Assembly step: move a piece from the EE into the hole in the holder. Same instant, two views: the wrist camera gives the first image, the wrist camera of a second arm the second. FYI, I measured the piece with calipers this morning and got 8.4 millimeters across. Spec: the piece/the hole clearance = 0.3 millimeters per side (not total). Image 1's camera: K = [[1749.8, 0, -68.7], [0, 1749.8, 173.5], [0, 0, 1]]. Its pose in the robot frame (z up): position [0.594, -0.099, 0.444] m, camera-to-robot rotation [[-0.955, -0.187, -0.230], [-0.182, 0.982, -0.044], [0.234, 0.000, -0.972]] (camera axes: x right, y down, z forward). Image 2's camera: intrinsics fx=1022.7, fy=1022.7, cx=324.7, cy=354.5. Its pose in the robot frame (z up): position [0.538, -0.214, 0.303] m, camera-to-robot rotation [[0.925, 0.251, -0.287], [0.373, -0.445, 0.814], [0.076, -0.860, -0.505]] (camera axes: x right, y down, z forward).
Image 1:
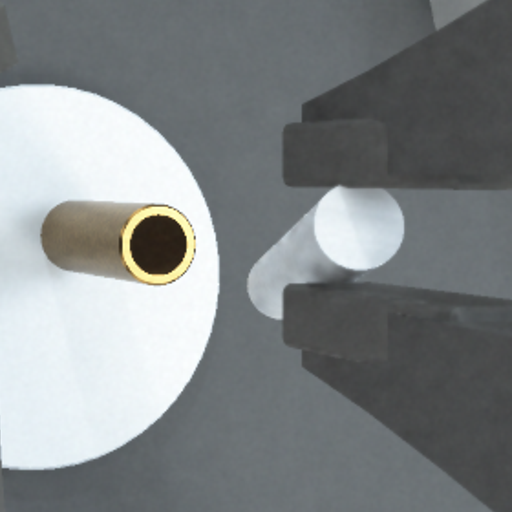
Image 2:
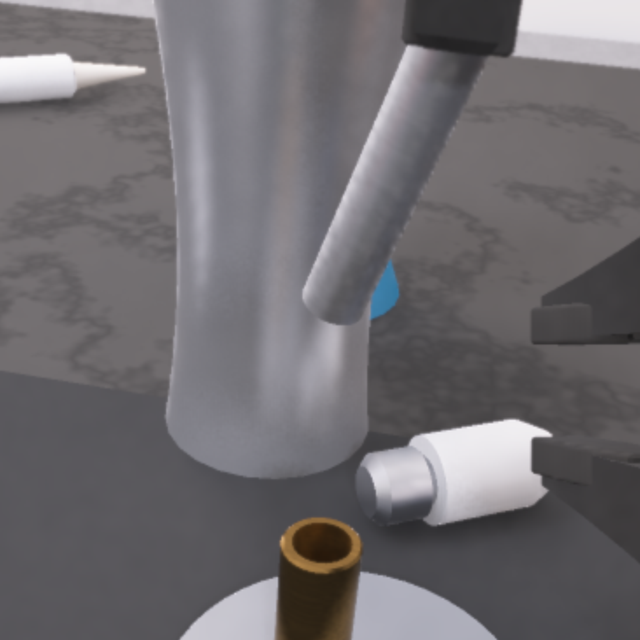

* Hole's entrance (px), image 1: (158, 244)
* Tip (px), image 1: (281, 285)
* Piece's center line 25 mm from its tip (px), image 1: (311, 262)
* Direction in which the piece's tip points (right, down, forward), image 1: [0.06, 0.17, 0.98]
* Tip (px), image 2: (333, 302)
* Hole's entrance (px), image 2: (322, 542)
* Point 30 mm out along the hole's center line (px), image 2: (339, 366)
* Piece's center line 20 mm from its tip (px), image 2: (388, 180)
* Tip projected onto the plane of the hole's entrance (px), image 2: (313, 523)
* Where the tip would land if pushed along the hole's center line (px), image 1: (172, 269)
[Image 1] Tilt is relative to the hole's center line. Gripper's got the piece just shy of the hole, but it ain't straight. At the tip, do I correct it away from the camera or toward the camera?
Toward
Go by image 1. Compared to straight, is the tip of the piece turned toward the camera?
No
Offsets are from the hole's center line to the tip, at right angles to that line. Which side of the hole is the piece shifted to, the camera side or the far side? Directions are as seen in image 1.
The far side, 2.6 mm.
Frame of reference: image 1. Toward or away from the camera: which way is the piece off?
Away from the camera
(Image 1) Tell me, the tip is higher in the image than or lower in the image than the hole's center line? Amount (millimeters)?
3.4 mm lower
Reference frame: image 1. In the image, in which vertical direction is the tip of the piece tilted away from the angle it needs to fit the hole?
Down
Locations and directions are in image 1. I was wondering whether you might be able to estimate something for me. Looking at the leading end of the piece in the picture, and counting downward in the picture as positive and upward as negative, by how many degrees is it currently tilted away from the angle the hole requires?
+7°
